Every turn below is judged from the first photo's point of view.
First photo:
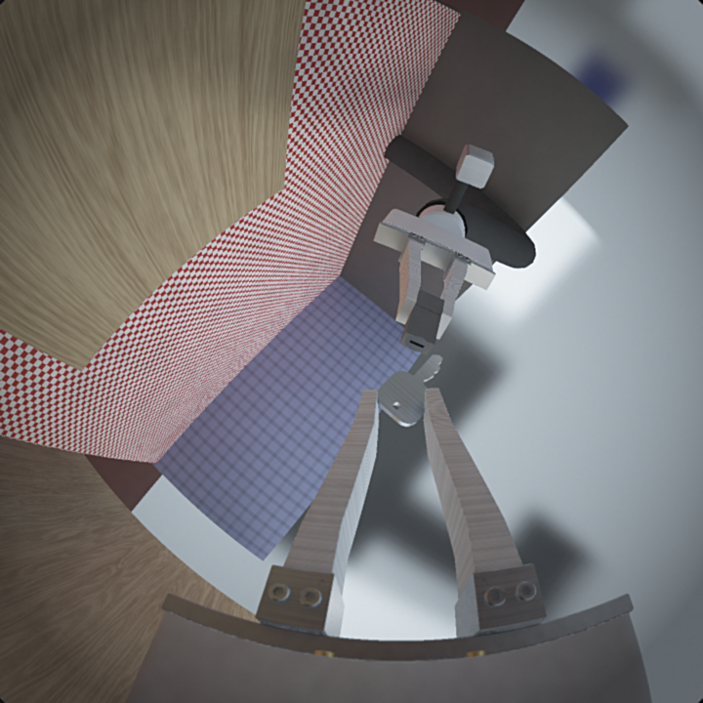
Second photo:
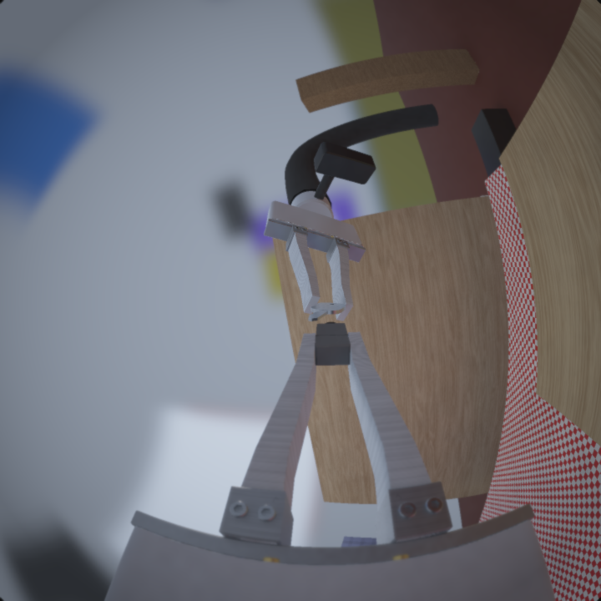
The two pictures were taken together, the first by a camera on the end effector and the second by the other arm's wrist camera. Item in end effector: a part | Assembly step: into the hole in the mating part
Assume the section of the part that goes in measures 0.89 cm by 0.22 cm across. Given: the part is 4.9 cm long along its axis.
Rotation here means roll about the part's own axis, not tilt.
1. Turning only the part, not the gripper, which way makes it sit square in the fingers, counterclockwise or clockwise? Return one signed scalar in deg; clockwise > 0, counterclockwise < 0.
-21
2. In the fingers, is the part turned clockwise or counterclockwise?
Clockwise
